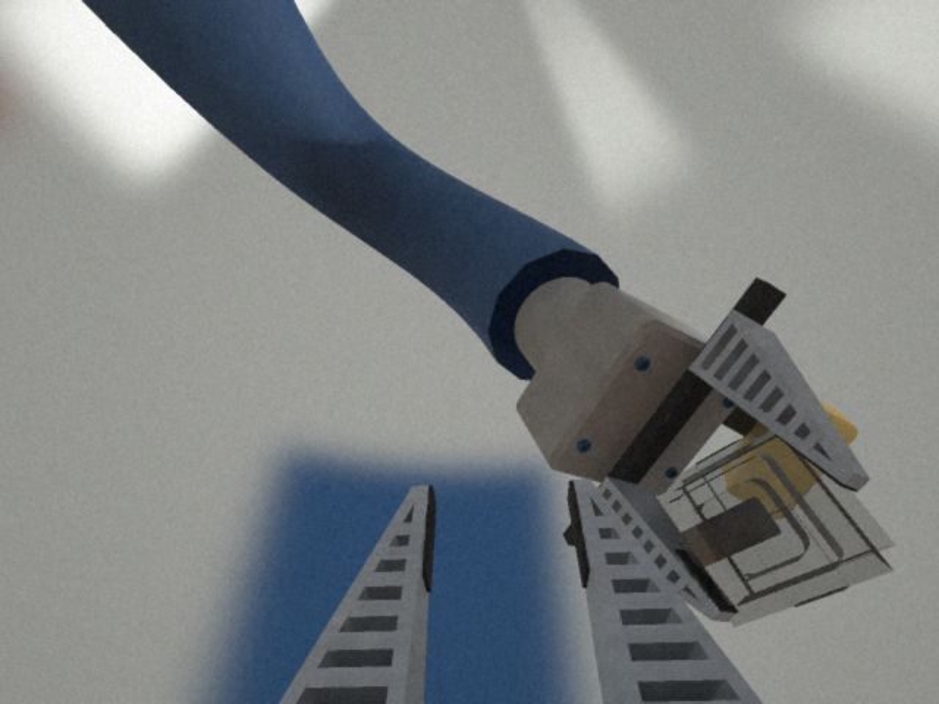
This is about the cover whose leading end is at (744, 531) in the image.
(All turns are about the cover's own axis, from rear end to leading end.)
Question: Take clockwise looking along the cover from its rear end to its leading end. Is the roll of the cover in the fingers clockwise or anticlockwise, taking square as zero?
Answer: anticlockwise
